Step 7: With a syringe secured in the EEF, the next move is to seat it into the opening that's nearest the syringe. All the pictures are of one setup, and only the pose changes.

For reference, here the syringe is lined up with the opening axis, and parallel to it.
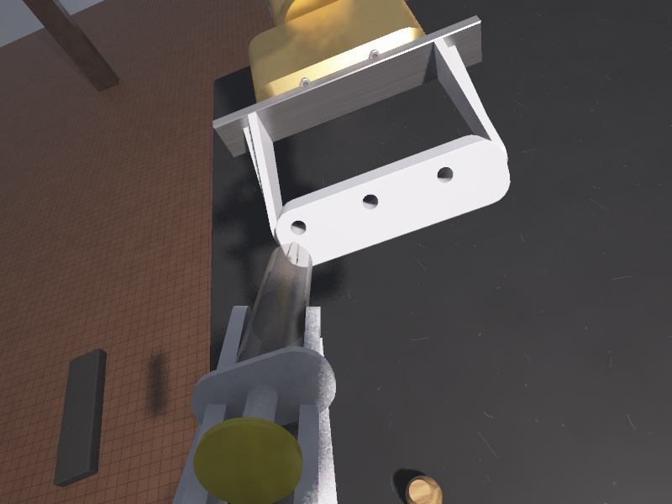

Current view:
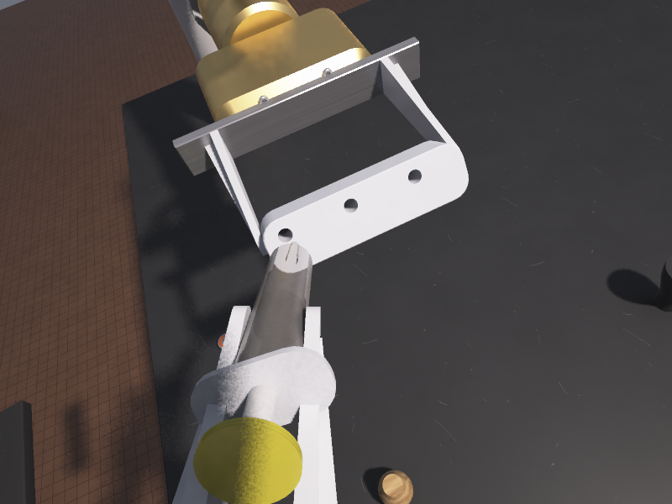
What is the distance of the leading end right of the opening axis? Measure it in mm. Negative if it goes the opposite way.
1.6

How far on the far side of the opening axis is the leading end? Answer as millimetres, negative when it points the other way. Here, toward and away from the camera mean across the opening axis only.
-3.7

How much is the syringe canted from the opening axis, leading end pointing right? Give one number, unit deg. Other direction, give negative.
12
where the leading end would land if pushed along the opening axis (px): [285, 225]

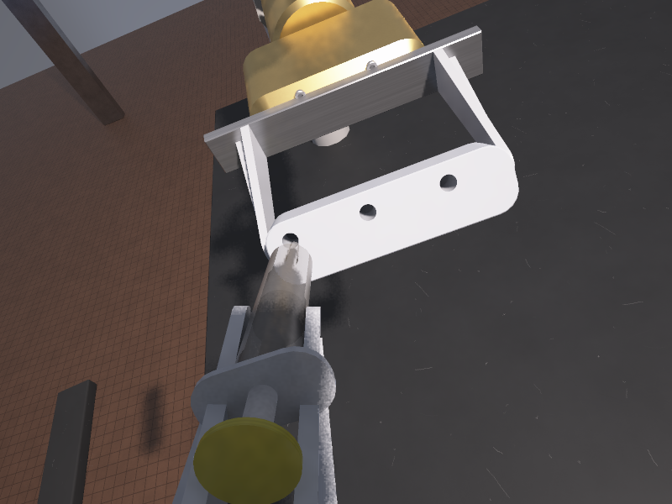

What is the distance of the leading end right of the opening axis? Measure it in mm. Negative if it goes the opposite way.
1.8

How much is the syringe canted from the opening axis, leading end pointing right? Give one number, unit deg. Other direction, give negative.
-1
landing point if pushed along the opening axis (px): [295, 241]
